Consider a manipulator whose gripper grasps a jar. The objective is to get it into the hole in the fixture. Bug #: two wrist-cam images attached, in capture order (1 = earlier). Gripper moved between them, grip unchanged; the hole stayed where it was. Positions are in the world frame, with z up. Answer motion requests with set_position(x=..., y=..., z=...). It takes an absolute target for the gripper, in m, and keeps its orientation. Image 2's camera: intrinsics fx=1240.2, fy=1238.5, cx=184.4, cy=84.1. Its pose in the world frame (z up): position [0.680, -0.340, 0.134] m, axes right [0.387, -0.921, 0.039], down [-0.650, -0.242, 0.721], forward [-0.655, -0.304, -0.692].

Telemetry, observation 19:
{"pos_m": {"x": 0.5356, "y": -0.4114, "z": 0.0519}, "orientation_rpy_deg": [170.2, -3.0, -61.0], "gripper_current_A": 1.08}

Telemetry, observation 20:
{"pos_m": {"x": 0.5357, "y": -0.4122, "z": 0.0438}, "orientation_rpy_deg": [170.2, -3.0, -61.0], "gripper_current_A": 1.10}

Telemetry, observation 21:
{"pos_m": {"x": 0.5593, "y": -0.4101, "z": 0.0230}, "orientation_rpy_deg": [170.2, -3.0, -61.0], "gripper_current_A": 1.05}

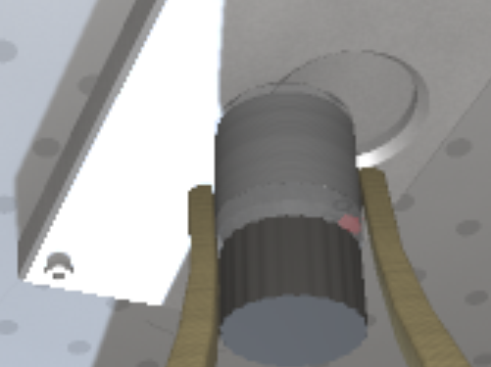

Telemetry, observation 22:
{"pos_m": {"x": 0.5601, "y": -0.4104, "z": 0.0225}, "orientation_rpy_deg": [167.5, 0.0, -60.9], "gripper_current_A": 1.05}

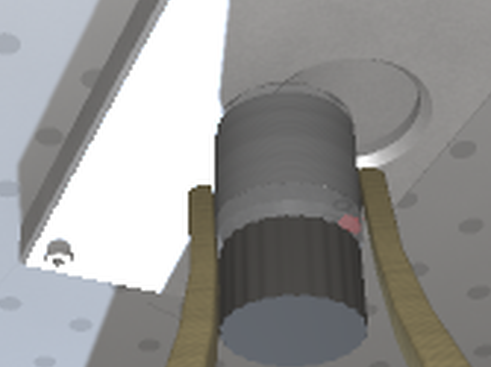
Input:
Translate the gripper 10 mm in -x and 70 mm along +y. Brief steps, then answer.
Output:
Now at {"x": 0.5601, "y": -0.4104, "z": 0.0225}
Move by {"x": -0.0100, "y": 0.0700, "z": 0.0000}
x: 0.5601 - 0.0100 = 0.5501
y: -0.4104 + 0.0700 = -0.3404
z: 0.0225 + 0.0000 = 0.0225
So: set_position(x=0.5501, y=-0.3404, z=0.0225)

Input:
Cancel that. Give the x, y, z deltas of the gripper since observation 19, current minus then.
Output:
{"x": 0.0245, "y": 0.0010, "z": -0.0294}

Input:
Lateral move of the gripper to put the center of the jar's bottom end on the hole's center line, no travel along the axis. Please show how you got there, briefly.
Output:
Now at {"x": 0.5601, "y": -0.4104, "z": 0.0225}
Move by {"x": 0.0021, "y": -0.0096, "z": 0.0000}
x: 0.5601 + 0.0021 = 0.5622
y: -0.4104 - 0.0096 = -0.4200
z: 0.0225 + 0.0000 = 0.0225
So: set_position(x=0.5622, y=-0.4200, z=0.0225)
